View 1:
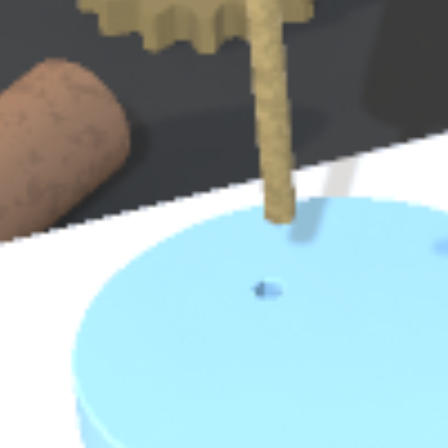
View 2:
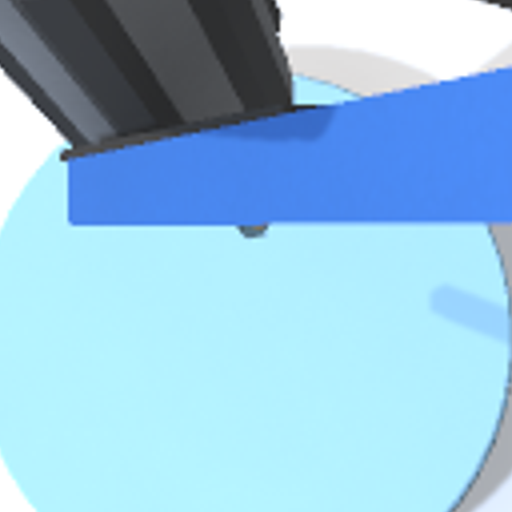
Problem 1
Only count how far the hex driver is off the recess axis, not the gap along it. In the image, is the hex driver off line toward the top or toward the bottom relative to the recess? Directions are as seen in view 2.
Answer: Toward the bottom

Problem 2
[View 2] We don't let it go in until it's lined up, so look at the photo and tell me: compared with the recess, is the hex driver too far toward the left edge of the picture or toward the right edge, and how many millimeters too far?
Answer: Toward the right edge, 2.2 mm

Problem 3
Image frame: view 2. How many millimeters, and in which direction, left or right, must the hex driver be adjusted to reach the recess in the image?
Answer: 2.2 mm, left

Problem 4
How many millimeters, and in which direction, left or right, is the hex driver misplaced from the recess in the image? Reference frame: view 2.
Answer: 2.2 mm, right

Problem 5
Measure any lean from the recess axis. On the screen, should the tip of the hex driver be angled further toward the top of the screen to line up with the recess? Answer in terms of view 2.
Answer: Yes

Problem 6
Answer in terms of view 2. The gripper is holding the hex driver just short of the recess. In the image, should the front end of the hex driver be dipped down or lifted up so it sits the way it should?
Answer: up

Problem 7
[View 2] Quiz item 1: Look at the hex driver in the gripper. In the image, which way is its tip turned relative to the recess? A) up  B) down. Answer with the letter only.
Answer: B

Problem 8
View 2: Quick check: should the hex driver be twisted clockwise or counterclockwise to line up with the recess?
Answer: clockwise
